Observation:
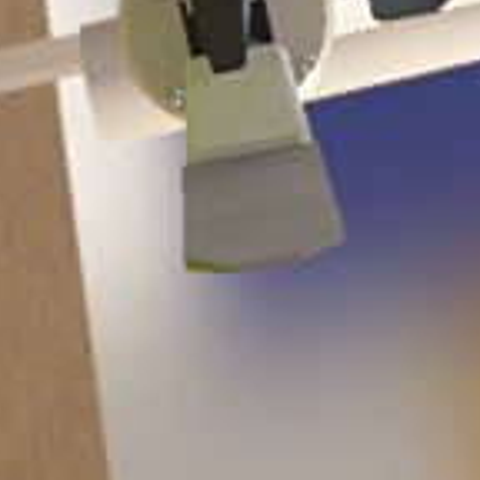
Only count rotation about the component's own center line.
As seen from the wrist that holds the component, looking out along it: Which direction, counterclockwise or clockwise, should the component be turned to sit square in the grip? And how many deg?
Clockwise, 3°
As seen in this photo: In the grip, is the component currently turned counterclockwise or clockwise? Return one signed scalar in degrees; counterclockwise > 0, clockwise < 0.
-3
